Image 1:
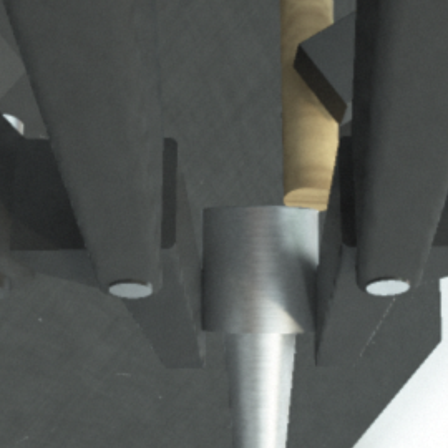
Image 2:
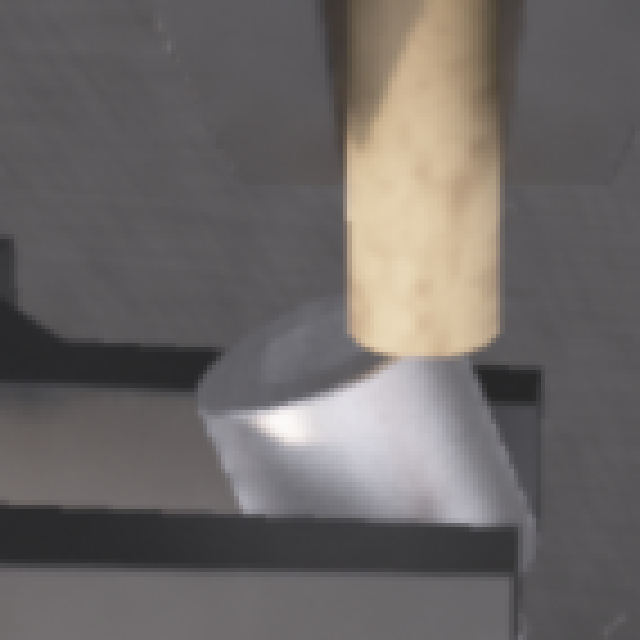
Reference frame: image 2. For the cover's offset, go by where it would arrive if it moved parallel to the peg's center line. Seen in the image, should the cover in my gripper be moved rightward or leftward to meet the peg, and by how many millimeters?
Rightward, 7 mm

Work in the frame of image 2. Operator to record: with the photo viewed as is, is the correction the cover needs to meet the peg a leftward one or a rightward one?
Rightward

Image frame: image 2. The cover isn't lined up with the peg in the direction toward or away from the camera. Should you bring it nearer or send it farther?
Nearer

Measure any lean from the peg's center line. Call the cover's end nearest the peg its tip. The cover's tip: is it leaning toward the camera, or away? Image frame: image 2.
away

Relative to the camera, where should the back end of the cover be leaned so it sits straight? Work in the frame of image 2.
Away from the camera

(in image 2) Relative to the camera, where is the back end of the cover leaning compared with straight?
Toward the camera

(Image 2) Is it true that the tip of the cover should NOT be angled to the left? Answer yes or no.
yes

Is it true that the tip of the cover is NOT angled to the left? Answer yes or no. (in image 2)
no
